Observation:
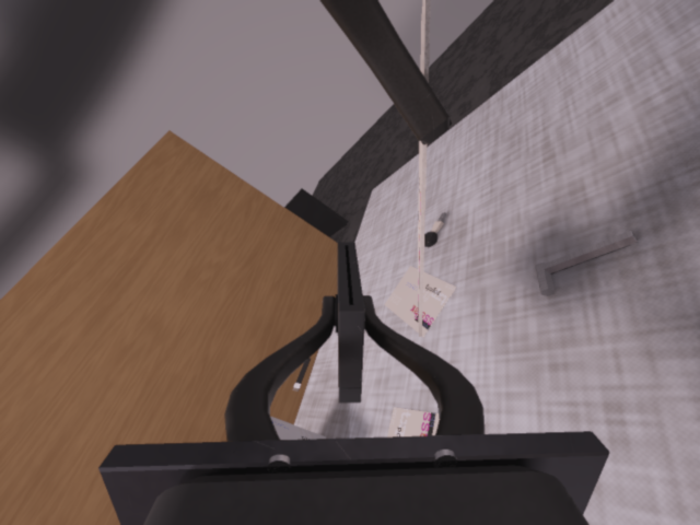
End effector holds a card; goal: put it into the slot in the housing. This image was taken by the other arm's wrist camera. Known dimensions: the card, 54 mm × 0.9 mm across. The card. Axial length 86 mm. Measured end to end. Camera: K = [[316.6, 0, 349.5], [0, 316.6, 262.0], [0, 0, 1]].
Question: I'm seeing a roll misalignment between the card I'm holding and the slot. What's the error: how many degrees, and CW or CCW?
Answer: 13° CW
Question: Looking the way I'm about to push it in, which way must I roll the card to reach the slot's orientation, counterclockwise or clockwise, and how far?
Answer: Counterclockwise, 13°.
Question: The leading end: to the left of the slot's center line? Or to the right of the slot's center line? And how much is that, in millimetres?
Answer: 28.4 mm right
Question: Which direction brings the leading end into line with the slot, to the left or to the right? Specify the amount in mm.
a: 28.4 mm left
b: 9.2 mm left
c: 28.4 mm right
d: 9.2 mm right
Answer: a
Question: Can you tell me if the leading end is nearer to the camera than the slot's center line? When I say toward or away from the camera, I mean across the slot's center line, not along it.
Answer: yes
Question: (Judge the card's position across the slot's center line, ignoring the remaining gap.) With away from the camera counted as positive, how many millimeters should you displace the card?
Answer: 16.3 mm
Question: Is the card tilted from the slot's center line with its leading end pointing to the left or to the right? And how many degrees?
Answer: 5° right
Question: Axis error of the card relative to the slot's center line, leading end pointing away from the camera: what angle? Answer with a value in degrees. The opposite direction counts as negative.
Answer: 1
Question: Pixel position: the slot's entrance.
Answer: (348, 269)
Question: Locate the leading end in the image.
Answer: (419, 289)
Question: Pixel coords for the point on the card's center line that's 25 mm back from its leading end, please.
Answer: (420, 225)
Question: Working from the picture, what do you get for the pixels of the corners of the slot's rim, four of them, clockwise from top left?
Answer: (345, 245), (348, 245), (353, 304), (349, 304)
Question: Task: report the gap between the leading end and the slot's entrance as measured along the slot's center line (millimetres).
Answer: 2.3
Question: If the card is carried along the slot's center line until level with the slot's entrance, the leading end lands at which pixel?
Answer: (418, 294)
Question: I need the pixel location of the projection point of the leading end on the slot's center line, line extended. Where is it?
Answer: (348, 264)
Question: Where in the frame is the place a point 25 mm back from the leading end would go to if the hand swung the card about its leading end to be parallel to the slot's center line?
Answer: (427, 225)
